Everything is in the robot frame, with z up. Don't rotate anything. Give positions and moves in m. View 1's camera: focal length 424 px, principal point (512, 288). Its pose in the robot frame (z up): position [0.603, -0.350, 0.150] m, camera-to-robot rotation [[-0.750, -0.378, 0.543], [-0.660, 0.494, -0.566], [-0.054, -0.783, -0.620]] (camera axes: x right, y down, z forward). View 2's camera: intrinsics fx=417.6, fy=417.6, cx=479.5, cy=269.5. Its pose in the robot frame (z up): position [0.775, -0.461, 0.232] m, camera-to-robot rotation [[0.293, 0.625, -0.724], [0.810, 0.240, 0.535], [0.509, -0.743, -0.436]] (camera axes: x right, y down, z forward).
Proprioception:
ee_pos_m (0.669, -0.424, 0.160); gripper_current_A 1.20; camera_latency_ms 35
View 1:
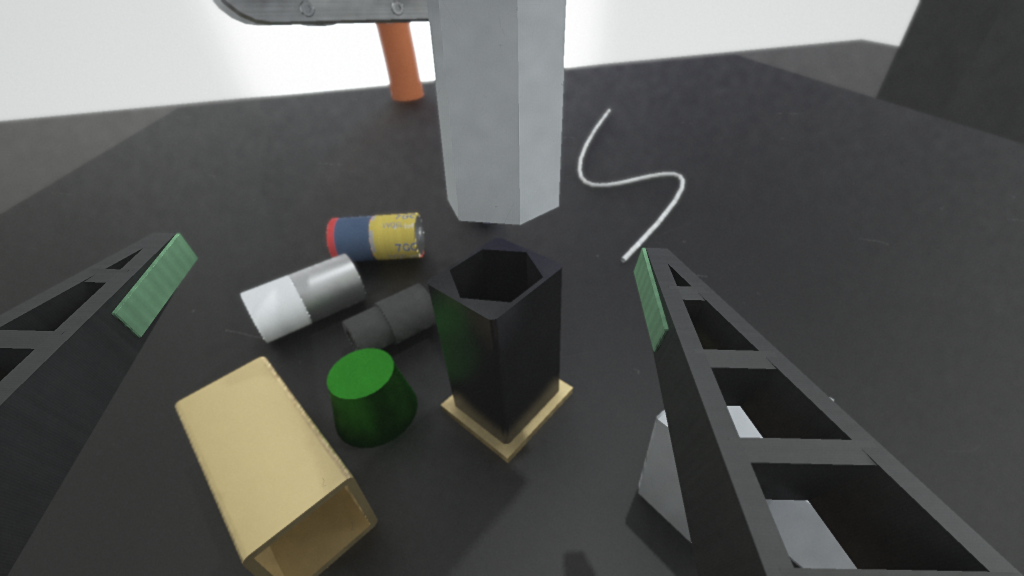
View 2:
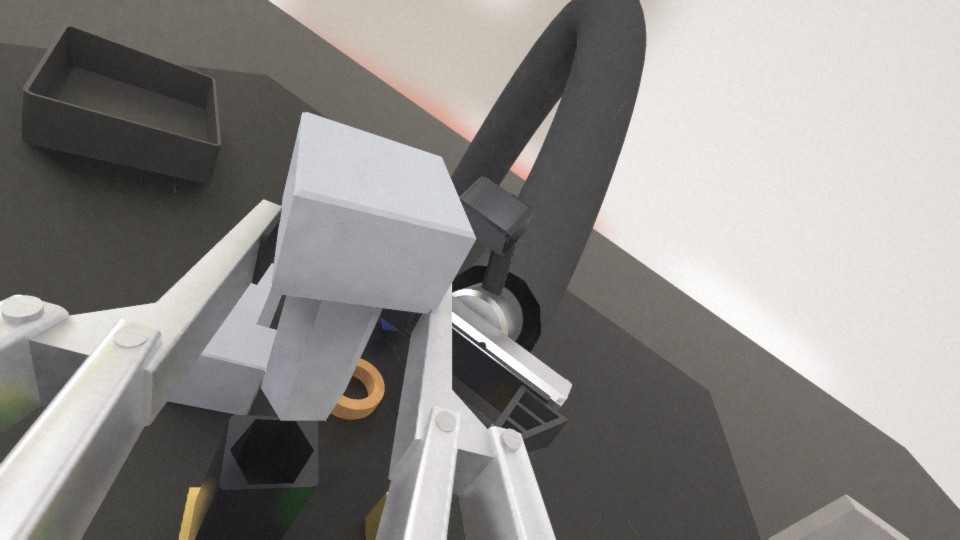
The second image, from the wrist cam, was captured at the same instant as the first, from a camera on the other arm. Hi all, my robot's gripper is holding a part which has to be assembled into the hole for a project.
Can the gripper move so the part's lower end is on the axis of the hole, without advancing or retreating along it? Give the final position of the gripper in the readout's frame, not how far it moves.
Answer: (0.677, -0.427, 0.160)
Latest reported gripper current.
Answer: 1.20 A
